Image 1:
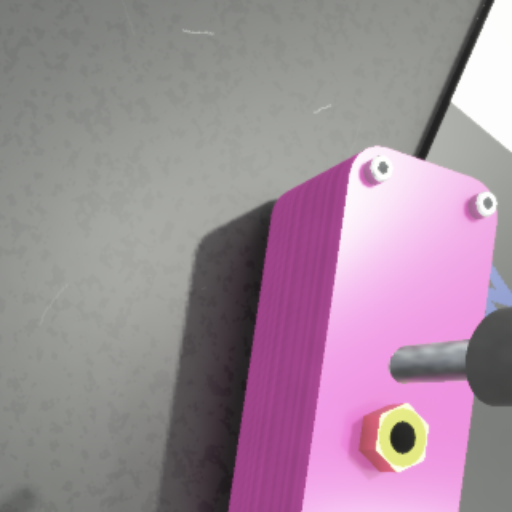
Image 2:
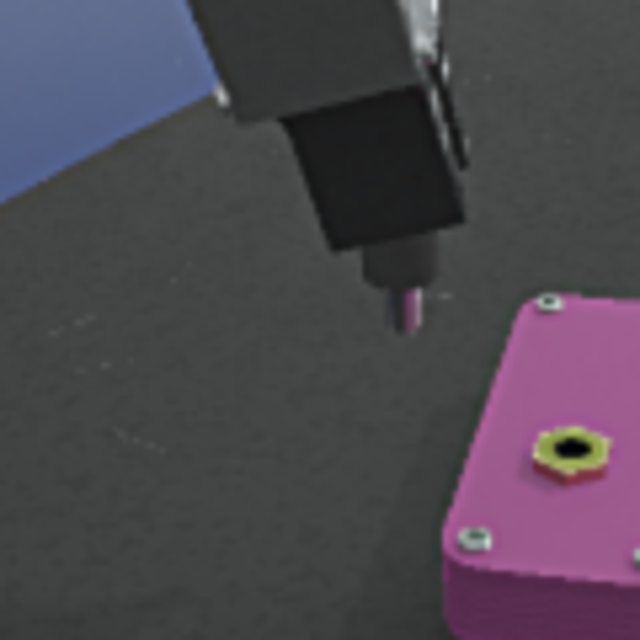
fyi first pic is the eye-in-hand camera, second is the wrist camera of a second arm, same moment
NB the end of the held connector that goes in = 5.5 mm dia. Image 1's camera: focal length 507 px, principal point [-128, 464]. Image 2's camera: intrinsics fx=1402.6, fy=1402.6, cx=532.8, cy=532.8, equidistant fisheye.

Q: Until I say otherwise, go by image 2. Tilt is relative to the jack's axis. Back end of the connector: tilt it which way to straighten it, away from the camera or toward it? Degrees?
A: Away from the camera, 6°
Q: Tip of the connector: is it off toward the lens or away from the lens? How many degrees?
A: Away from the lens, 6°
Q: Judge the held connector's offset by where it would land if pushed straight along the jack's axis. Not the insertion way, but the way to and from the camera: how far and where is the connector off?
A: 10.4 mm too far from the camera
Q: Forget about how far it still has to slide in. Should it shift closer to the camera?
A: Yes
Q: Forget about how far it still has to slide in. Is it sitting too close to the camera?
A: No
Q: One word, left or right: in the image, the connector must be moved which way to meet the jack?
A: right
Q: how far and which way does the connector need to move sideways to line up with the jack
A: 26.7 mm right
